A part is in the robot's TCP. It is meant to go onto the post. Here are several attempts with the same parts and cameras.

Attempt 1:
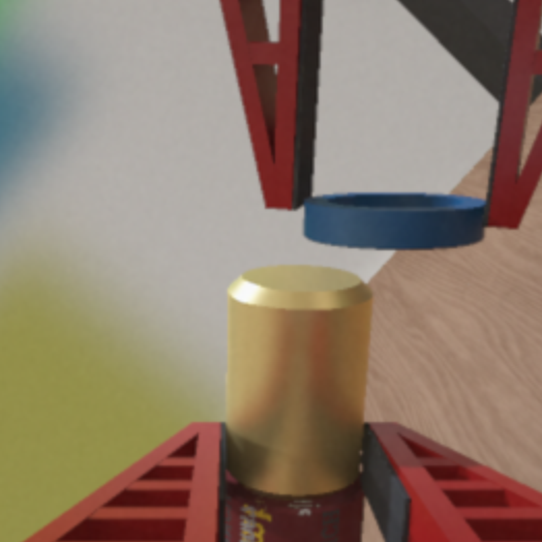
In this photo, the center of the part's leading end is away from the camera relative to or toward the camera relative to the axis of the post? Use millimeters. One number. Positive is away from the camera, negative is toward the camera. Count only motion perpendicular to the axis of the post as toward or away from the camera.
24

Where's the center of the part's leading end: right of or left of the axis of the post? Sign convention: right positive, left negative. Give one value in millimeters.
14
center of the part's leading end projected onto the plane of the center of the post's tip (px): (391, 249)

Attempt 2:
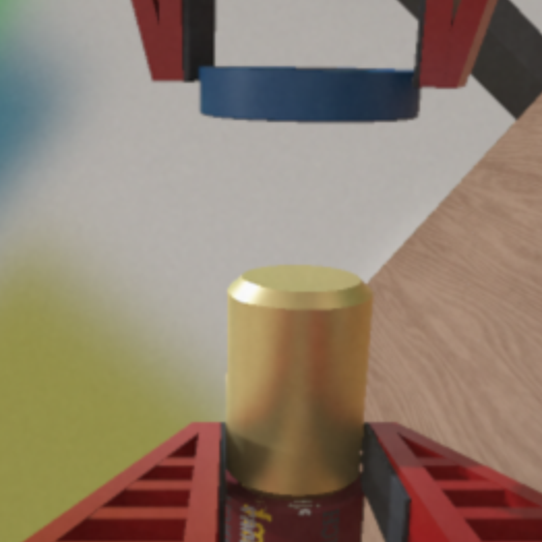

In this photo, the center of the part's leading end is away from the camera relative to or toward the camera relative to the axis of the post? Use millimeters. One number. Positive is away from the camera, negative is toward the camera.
0

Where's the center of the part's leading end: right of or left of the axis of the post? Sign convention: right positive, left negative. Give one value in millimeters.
0
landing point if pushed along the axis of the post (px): (301, 277)

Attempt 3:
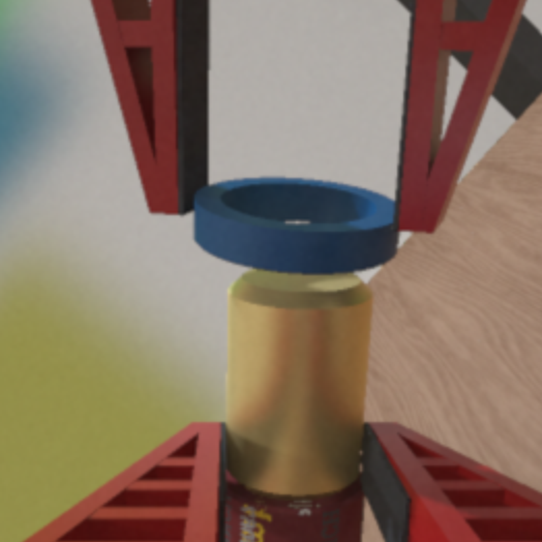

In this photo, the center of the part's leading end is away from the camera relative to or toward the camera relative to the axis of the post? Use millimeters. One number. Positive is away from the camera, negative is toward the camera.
2

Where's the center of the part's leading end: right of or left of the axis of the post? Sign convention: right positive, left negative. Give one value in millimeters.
-1
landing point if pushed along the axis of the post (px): (293, 274)

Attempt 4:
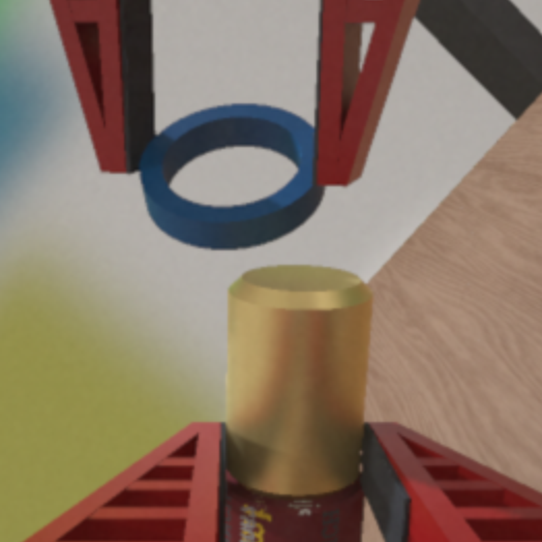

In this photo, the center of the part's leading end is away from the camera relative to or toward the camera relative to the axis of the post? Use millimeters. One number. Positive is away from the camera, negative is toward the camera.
22

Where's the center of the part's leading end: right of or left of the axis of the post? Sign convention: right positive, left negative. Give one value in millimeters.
-11
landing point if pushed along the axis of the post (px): (234, 247)

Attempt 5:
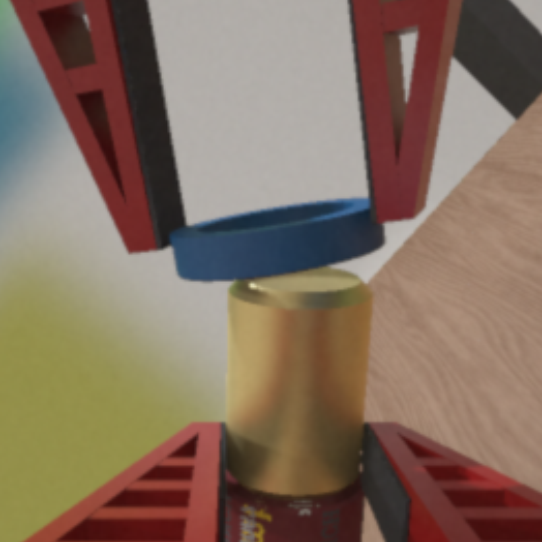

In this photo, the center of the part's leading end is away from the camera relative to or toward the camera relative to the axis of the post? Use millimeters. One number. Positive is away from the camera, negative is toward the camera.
-3

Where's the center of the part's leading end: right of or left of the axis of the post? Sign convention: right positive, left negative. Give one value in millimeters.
-3
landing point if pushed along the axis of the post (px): (279, 281)

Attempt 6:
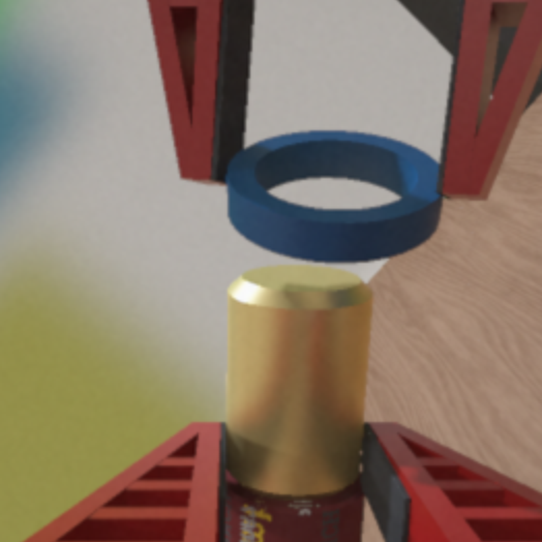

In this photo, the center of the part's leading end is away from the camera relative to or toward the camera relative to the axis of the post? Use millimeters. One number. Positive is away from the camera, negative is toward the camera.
-1

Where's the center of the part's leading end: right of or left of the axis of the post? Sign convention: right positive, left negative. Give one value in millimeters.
4
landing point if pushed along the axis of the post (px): (328, 279)

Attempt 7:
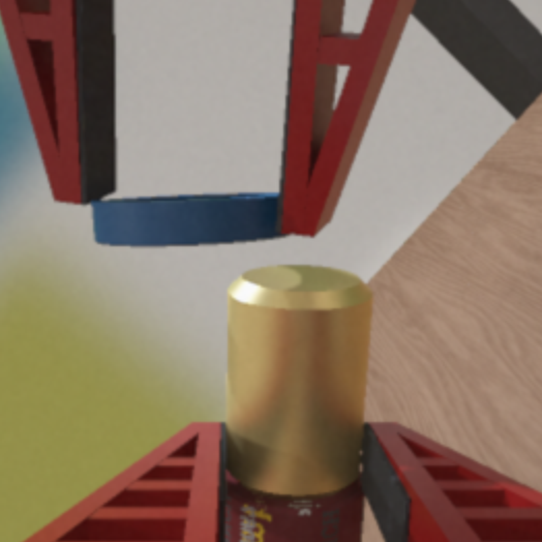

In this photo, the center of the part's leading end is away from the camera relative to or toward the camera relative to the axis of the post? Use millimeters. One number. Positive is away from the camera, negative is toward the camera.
6

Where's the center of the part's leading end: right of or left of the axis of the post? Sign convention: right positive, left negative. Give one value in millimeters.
-16
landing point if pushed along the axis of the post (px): (194, 267)

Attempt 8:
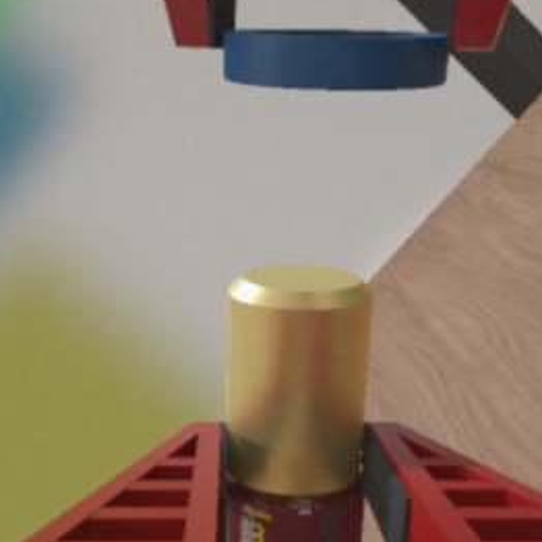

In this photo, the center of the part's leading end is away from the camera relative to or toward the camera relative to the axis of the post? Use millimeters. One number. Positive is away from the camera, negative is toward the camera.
1

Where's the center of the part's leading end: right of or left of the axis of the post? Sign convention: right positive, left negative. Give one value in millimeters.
3
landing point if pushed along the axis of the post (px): (323, 277)
